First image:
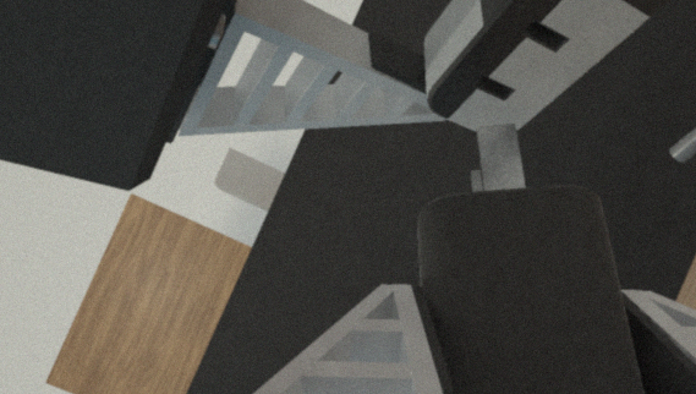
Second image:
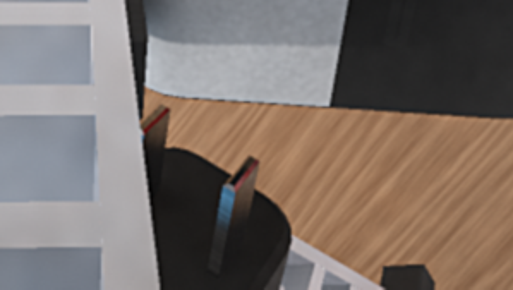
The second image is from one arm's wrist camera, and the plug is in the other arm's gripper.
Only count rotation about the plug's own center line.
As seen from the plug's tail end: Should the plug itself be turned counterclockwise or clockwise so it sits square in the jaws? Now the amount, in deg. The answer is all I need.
10° clockwise
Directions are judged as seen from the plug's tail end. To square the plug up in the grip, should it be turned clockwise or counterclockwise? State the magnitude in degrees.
10° clockwise
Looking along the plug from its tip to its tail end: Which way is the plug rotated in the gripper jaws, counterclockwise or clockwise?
clockwise
